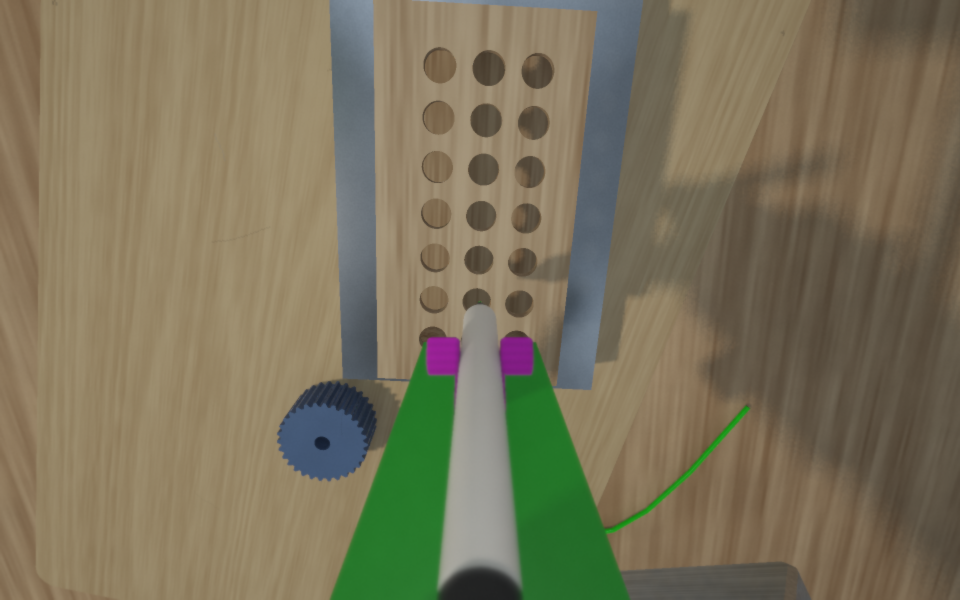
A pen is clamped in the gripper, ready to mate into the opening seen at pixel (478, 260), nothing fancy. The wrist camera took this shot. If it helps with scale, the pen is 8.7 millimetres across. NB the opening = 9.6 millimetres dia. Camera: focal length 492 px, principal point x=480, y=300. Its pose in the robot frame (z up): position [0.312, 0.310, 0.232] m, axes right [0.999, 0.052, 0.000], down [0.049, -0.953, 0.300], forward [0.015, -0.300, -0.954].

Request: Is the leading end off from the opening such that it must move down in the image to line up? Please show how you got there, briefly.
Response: Leading end at x=480, y=302, opening at x=478, y=260
Gap along the axis ≈ 17.7 mm
Pushed straight in, it lands at x=480, y=286
Its miss has a component of 25.8 px down in the image
Scale that way ≈ 2.96 px/mm
Offset = 25.8 / 2.96 = 8.7 mm
=> No
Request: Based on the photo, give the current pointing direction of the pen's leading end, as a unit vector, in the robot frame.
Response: [0.00, 0.00, -1.00]
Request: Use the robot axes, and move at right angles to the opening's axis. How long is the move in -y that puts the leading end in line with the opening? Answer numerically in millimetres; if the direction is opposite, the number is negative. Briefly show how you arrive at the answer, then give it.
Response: Move right ≈ -0.3 mm, along [1.00, 0.05, 0.00]
Move down in the image ≈ -8.7 mm, along [0.05, -1.00, 0.00]
y: -0.3 × 0.05 + -8.7 × -1.0 = 8.7 mm
=> -8.7
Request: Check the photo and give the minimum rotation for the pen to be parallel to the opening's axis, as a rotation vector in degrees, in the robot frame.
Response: [0, 0, 0]
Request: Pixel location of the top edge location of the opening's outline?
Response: x=478, y=245
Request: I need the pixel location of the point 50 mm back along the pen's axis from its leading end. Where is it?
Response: x=480, y=379
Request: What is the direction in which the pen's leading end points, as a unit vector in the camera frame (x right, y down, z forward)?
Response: [0.00, -0.30, 0.95]
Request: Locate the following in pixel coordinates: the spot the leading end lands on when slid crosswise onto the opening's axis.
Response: x=478, y=273
